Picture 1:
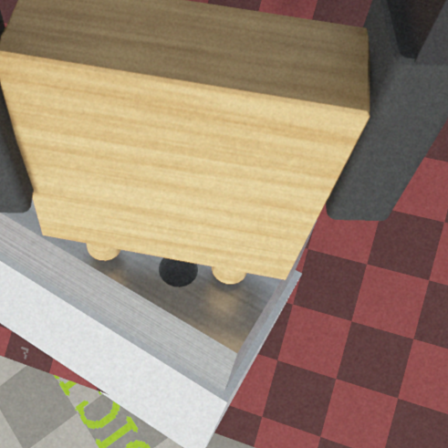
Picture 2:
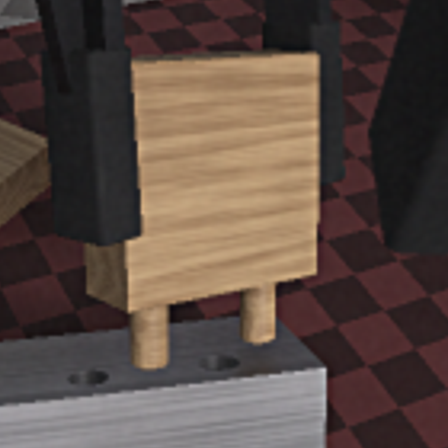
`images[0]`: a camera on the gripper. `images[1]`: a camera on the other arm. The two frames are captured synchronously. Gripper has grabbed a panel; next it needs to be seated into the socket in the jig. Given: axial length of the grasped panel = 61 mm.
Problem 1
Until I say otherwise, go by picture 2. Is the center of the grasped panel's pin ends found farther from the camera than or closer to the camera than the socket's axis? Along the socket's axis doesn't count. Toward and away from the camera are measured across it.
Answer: farther
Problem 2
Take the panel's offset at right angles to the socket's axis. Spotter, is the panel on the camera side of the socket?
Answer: No
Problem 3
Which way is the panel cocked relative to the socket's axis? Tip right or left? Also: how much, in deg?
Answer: 1.8° left
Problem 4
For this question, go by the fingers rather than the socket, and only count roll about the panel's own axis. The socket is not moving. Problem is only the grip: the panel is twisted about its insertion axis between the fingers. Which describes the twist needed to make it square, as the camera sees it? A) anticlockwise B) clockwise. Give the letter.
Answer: A
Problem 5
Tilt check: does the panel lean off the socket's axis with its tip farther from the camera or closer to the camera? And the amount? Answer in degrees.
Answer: 1.2° closer
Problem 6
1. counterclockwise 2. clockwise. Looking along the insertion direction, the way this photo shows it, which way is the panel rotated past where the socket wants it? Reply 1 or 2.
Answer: 1
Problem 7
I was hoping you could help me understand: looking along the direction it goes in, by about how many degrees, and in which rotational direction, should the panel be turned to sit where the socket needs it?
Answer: 22.0° clockwise
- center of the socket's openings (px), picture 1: (126, 240)
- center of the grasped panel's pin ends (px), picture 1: (166, 257)
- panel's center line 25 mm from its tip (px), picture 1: (172, 193)
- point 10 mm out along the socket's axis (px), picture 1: (124, 216)
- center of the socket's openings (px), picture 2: (154, 370)
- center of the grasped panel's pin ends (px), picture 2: (205, 351)
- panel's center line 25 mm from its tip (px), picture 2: (205, 233)
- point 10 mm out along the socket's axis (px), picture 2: (152, 324)
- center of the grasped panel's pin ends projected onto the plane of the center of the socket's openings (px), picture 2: (205, 365)
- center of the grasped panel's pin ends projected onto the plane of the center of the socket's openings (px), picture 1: (166, 264)
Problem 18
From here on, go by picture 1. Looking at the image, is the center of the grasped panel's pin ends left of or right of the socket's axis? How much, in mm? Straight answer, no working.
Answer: 8.6 mm right
